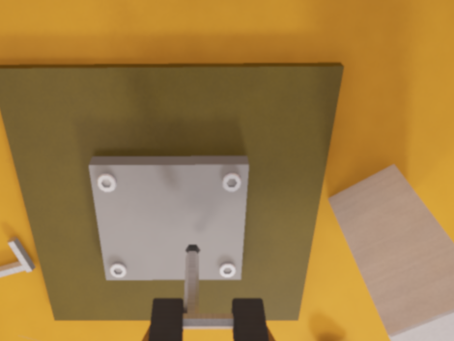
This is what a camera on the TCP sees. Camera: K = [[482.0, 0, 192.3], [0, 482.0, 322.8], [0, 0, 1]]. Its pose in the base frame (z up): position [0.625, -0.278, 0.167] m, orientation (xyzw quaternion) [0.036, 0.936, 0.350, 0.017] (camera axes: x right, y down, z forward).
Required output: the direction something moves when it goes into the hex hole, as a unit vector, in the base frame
[0.00, 0.00, -1.00]
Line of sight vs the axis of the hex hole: 32°
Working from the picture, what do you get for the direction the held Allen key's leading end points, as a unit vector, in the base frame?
[0.00, 0.00, -1.00]
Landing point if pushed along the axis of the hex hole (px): (192, 237)
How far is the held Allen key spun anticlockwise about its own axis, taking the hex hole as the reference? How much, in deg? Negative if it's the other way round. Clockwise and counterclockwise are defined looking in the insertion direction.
0
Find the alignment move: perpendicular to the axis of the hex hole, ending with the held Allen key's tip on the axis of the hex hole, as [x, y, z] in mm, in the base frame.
[0.4, 5.5, 0.0]
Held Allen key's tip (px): (192, 255)
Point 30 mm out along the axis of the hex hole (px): (192, 299)
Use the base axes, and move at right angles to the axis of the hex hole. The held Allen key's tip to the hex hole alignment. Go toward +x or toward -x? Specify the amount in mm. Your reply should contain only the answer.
0 mm
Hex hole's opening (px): (192, 250)
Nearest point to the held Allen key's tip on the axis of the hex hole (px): (192, 269)
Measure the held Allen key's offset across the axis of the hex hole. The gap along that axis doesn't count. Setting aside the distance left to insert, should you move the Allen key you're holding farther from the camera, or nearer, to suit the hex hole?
Farther
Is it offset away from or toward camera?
Toward
